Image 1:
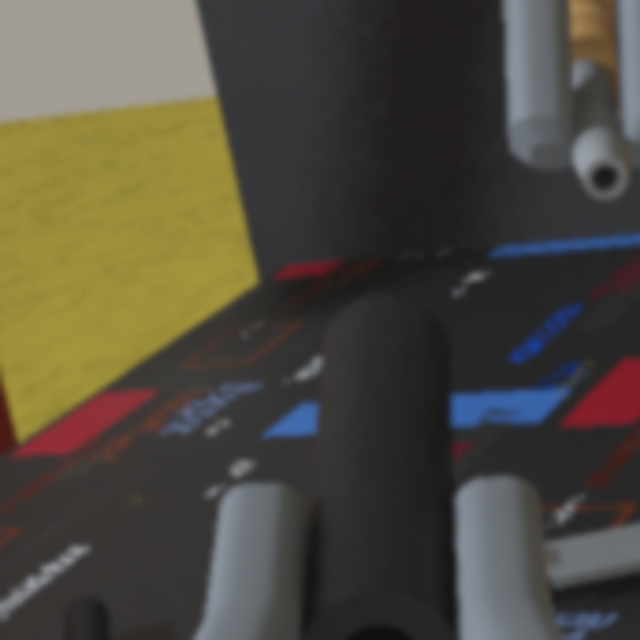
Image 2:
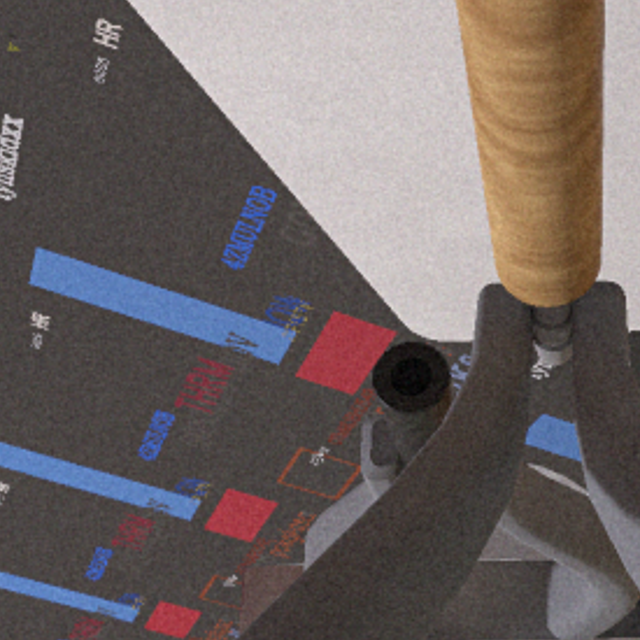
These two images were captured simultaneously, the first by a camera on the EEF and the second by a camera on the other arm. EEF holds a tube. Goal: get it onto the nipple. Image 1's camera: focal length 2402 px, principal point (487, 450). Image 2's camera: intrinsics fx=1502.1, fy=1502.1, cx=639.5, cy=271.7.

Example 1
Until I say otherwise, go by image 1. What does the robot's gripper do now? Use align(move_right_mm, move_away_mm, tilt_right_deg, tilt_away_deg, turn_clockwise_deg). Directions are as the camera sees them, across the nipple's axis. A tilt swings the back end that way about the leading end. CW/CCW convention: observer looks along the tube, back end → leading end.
align(20.6, -4.2, 0, 0, 0)
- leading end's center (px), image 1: (386, 352)
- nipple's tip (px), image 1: (605, 178)
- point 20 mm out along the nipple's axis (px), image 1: (623, 262)
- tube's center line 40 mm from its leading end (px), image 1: (381, 594)
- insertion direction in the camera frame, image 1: [-0.03, -0.46, 0.89]
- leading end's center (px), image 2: (411, 376)
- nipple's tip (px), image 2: (554, 350)
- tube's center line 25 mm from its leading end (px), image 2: (428, 431)
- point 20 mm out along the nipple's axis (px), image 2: (558, 402)
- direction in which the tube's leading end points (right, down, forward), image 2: [0.03, -0.40, -0.92]
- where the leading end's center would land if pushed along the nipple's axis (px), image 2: (388, 308)
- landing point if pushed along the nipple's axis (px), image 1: (387, 241)
